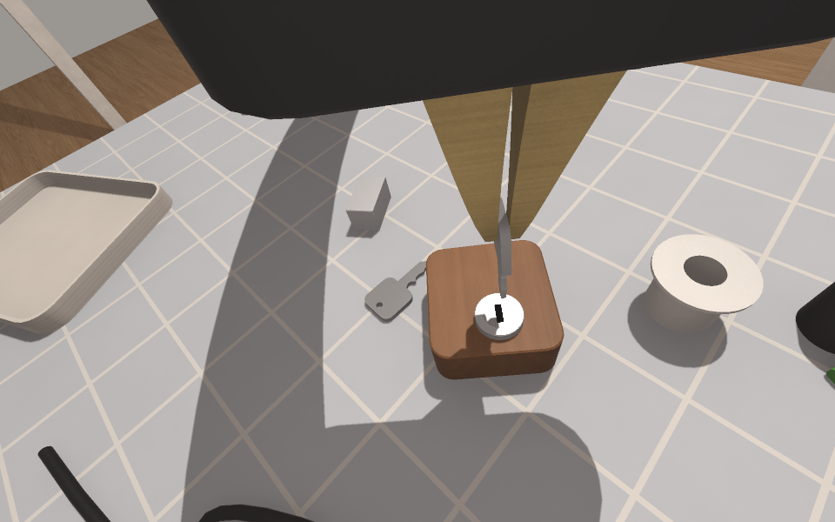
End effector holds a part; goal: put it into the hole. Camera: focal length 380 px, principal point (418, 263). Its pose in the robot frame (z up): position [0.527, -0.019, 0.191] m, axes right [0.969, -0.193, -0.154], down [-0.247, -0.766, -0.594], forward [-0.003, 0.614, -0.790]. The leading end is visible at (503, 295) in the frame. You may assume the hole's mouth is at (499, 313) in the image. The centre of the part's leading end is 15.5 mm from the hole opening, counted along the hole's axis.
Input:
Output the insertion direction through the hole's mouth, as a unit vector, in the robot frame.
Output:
[0.00, 0.00, -1.00]
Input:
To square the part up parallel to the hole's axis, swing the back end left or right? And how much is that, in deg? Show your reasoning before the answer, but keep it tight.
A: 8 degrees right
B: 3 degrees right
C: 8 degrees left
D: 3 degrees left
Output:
Leading end at (503, 295)
30 mm back along its center line: (501, 245)
If it were straight, that would be at (505, 253)
The difference has a component of 3.9 px left
At about 2.74 px/mm, that's 3.9 / 2.74 = 1.4 mm
Its back end leans asin(1.4 / 30) = 3° that way, so its leading end points right
Answer: B
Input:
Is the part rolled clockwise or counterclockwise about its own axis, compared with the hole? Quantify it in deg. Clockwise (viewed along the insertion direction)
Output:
0 degrees
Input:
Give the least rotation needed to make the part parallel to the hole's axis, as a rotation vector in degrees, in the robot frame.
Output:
[8, 0, 0]
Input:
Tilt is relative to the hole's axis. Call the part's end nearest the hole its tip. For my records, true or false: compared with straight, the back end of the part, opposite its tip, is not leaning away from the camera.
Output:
False
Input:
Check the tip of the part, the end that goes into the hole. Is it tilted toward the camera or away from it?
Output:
Toward the camera
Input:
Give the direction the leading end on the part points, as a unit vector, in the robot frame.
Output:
[0.00, -0.14, -0.99]
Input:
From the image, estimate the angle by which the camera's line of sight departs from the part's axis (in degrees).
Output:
39
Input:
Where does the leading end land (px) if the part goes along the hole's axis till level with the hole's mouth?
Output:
(502, 313)
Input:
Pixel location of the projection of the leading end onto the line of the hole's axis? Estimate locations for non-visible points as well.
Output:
(499, 295)
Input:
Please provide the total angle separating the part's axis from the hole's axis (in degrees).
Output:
8
